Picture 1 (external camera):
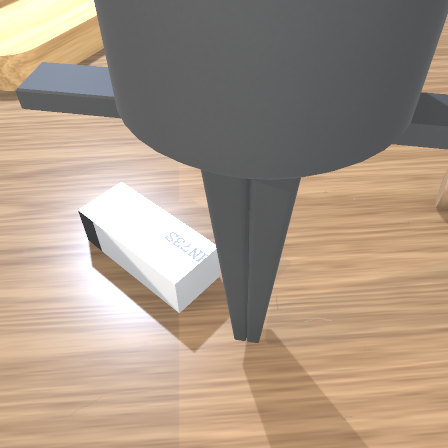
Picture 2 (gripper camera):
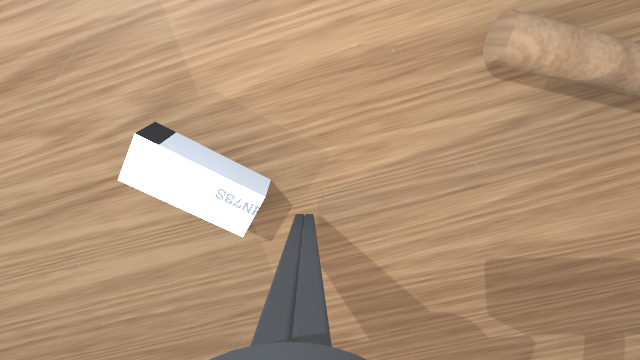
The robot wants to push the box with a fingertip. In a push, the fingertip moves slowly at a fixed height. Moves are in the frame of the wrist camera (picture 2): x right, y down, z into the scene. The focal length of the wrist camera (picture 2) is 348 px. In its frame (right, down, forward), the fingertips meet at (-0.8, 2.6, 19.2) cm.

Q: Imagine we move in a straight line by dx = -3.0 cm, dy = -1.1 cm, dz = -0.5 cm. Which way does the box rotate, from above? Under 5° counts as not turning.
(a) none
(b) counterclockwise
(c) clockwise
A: a

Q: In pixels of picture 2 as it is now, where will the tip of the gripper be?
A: (249, 208)
